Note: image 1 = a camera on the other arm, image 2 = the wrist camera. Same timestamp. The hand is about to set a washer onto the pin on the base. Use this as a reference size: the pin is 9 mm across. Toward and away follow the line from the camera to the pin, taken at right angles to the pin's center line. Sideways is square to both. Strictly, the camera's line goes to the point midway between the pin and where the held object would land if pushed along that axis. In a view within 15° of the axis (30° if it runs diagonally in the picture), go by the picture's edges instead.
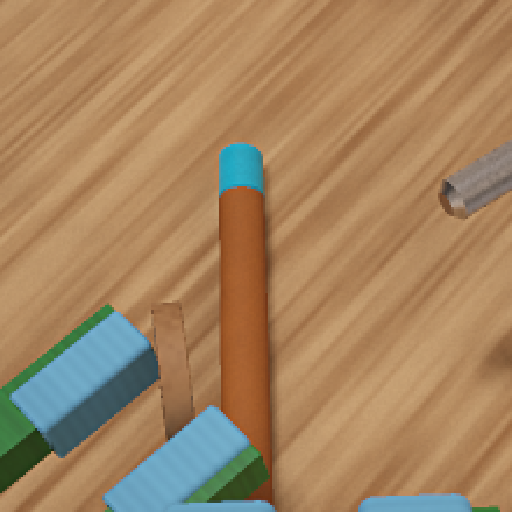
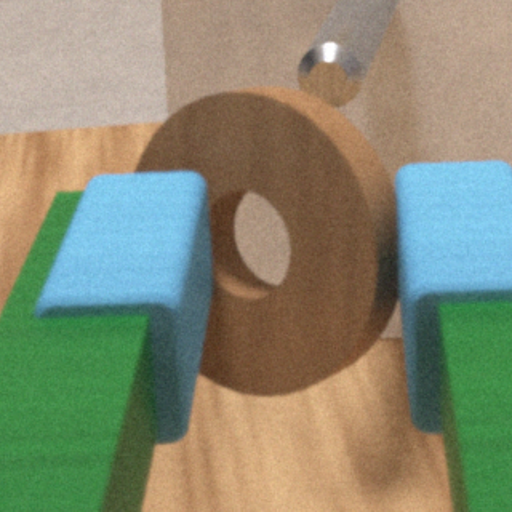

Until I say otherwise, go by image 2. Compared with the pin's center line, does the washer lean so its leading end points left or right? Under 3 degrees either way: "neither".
Right
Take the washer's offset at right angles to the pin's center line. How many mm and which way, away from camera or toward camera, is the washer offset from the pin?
4.0 mm toward the camera.
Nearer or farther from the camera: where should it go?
farther
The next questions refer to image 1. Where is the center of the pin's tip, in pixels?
x=445, y=204
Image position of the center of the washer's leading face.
x=188, y=376
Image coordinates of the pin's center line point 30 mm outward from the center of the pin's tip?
x=319, y=281
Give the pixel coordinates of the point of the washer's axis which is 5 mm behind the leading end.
x=160, y=379
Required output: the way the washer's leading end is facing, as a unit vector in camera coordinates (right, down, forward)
[0.98, -0.11, 0.17]
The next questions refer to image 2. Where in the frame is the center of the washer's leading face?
x=277, y=233
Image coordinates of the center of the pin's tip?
x=327, y=79
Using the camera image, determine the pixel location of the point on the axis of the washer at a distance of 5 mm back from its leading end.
x=246, y=244
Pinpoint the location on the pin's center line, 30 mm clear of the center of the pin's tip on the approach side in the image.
x=290, y=150
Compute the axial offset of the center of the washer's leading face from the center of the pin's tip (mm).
61.7 mm
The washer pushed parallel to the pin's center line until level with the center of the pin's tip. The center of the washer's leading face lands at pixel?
x=358, y=62
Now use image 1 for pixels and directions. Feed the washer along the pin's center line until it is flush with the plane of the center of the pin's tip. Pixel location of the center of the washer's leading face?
x=458, y=210
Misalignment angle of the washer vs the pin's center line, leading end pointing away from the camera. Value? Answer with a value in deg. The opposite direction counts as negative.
-6
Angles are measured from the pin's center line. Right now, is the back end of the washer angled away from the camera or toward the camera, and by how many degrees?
Away from the camera, 6 degrees
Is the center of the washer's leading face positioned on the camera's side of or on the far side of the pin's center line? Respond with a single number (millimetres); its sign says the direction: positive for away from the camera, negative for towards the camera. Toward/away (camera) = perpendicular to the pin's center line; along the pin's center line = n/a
-4.2
